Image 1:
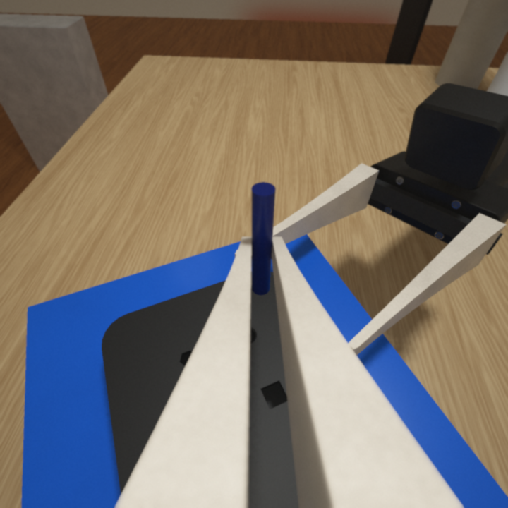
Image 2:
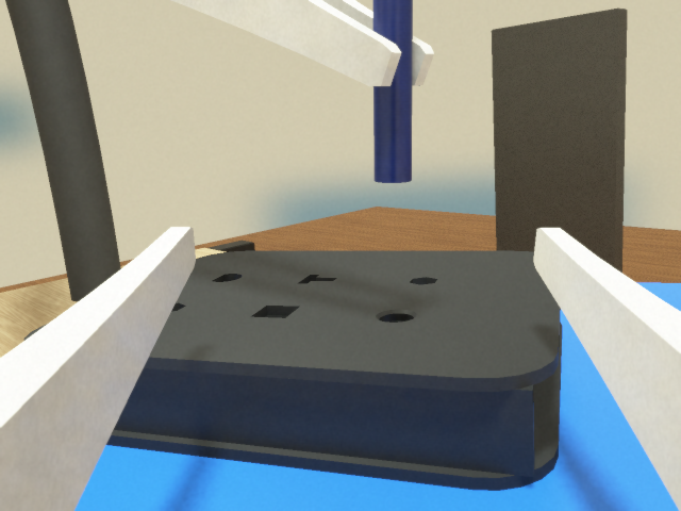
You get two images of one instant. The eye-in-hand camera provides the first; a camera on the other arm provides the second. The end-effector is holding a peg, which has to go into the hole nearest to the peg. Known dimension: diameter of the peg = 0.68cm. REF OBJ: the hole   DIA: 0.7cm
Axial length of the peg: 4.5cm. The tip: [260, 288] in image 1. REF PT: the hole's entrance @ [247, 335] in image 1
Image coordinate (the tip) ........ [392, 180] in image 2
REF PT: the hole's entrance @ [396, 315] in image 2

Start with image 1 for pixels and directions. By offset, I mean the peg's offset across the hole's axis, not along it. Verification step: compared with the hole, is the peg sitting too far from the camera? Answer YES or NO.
YES
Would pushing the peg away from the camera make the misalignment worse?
Yes
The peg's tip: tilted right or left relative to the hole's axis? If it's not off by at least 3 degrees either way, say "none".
none
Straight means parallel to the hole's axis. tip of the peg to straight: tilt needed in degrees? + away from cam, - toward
+4°
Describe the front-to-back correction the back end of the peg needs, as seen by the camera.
Leaning toward the camera
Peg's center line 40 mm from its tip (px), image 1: [263, 202]
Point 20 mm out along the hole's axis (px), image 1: [247, 311]
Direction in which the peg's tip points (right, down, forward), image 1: [0.01, 0.71, 0.70]
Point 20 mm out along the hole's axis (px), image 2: [390, 218]
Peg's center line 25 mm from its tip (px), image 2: [392, 36]
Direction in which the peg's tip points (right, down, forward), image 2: [0.02, 0.97, 0.25]
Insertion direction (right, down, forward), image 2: [0.07, 0.97, 0.21]
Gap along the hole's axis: 28.2 mm
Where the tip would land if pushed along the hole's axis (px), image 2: [401, 327]
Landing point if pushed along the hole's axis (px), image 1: [258, 324]
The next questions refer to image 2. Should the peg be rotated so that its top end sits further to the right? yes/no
no
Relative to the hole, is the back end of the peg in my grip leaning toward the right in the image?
Yes
